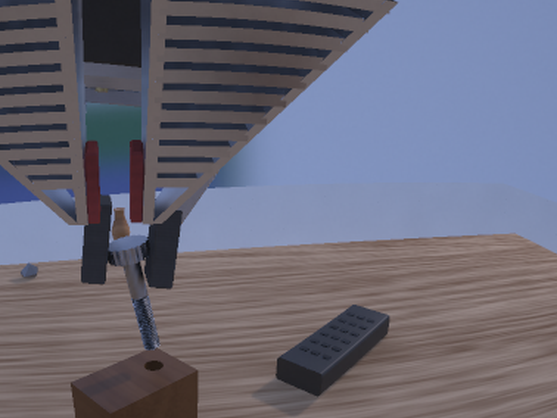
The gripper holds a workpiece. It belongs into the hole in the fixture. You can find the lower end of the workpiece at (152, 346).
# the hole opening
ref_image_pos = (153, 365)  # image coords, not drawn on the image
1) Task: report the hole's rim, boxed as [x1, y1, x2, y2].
[144, 360, 163, 370]
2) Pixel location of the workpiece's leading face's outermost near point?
(152, 350)
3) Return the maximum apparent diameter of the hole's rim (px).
19
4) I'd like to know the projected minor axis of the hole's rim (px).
10
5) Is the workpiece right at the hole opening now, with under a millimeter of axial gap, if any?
No
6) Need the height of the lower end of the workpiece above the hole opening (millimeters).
10
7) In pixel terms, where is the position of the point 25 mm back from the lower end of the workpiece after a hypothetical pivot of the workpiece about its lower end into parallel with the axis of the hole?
(149, 297)
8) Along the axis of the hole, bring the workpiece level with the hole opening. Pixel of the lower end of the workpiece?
(152, 363)
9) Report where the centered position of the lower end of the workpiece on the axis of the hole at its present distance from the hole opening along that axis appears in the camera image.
(152, 347)
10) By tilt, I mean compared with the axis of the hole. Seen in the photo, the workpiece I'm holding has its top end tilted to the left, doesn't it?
Yes
